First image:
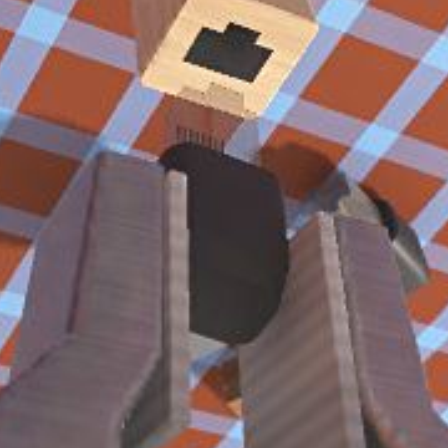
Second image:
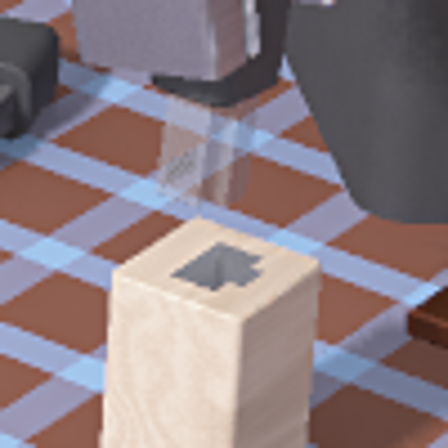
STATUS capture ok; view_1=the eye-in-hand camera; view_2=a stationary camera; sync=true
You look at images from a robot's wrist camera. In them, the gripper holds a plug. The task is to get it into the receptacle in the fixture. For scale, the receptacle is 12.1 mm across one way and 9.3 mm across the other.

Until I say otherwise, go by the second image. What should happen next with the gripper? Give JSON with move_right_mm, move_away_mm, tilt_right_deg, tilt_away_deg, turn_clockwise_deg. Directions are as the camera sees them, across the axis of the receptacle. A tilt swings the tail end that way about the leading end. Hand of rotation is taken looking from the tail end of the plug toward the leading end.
{"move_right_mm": 3.1, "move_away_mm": -3.9, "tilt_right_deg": -4, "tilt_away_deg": -6, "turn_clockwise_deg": 1}
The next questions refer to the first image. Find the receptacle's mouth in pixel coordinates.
[227, 55]
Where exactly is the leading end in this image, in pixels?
[210, 114]
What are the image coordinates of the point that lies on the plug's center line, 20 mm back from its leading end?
[212, 215]
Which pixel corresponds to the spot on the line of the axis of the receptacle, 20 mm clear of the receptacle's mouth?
[247, 149]
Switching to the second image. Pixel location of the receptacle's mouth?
[217, 266]
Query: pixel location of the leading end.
[199, 190]
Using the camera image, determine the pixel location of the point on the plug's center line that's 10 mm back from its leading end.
[209, 119]
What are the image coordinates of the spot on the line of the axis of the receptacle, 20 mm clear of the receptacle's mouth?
[227, 130]
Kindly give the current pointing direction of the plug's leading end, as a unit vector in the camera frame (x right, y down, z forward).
[-0.12, 0.92, 0.38]
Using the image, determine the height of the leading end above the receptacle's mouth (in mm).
9.0
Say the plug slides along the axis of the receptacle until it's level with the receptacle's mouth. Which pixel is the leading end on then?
[195, 251]
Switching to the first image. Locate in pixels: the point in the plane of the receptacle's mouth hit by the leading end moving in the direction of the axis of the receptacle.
[203, 74]
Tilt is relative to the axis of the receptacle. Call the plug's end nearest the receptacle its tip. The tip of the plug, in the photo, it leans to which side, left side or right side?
right
